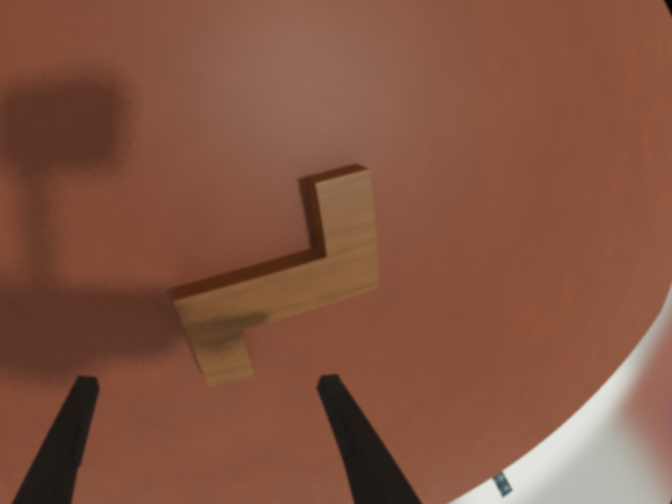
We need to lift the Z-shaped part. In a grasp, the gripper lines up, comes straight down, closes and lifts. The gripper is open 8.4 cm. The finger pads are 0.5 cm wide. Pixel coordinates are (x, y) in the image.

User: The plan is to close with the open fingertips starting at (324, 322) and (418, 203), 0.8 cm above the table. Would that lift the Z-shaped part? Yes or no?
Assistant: No
